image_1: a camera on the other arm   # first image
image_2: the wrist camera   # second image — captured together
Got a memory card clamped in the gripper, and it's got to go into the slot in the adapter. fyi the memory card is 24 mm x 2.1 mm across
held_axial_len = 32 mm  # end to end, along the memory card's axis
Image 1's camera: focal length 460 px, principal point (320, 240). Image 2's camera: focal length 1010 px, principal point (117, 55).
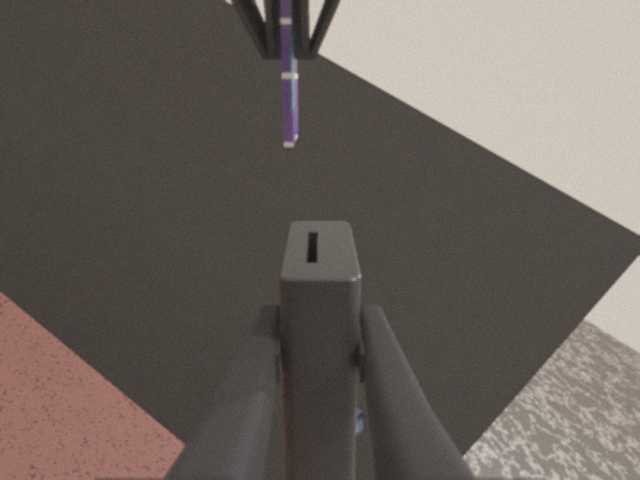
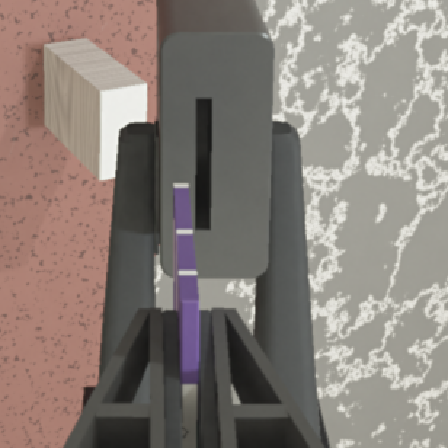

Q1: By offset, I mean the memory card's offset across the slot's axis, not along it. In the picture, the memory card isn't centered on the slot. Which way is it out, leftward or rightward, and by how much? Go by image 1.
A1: Leftward, 5.0 mm
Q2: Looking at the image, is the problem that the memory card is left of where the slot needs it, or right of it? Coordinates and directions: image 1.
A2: It's left of it.
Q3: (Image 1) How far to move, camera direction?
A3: 2.2 mm away from the camera.
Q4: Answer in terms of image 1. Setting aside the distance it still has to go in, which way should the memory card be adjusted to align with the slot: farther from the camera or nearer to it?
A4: Farther
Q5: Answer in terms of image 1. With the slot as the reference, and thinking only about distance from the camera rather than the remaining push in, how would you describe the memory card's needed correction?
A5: Further from the camera
